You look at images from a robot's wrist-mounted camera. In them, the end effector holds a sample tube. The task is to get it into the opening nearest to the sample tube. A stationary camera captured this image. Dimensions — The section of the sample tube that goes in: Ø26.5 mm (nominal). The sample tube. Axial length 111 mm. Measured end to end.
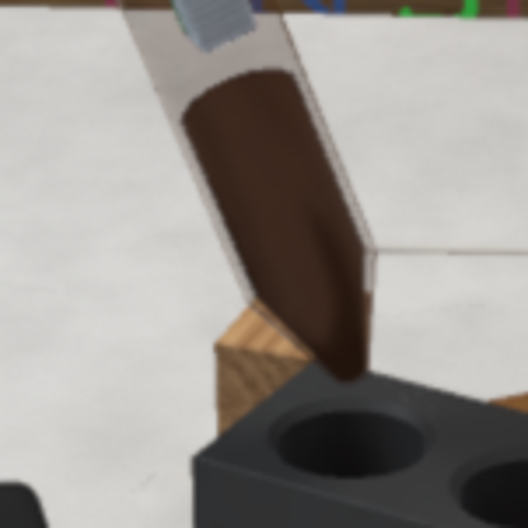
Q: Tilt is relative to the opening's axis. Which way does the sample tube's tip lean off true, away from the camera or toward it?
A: Away
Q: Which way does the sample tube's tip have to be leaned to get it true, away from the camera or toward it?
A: Toward
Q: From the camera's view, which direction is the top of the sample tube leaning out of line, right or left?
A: Left
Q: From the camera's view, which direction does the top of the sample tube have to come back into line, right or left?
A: Right
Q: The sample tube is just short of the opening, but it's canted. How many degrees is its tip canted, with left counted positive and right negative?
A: -19°
